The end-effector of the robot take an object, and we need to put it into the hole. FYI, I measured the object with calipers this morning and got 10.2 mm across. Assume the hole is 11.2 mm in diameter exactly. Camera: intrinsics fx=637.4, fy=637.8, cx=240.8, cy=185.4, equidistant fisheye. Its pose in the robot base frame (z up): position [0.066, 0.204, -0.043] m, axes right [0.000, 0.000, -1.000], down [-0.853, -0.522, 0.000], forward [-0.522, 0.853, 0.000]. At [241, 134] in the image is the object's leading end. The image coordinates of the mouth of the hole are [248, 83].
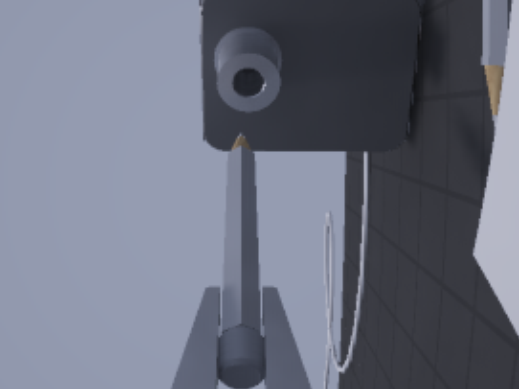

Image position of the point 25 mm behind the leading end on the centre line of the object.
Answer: [241, 169]
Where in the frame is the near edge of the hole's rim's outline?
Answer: [248, 68]
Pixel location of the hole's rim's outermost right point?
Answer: [263, 82]
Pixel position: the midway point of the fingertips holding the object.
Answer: [241, 293]
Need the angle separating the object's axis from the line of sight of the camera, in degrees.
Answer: 27°
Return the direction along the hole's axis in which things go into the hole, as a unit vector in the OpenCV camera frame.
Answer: [0.00, -0.52, 0.85]
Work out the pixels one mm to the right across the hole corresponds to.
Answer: 2.7
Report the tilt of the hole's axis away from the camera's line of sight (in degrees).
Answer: 22°
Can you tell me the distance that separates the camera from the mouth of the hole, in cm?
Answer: 23.4 cm
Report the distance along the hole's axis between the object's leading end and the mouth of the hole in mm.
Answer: 16.5 mm
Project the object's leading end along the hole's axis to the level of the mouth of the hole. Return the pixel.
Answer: [241, 114]
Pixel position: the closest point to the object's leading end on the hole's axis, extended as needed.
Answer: [249, 101]
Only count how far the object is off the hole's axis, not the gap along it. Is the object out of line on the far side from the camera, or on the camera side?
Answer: On the far side from the camera, 12.6 mm.
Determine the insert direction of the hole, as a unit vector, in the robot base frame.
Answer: [0.00, 1.00, 0.00]
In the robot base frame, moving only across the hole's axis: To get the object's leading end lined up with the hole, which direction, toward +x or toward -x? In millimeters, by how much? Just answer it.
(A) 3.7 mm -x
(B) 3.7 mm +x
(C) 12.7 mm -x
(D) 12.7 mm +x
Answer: D
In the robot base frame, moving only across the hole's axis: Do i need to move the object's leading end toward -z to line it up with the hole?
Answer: Yes
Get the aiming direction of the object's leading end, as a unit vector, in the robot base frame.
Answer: [0.00, 1.00, 0.00]
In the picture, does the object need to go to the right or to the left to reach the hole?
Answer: It needs to go to the right.
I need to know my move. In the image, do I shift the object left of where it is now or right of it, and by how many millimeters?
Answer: Right of it, 2.9 mm
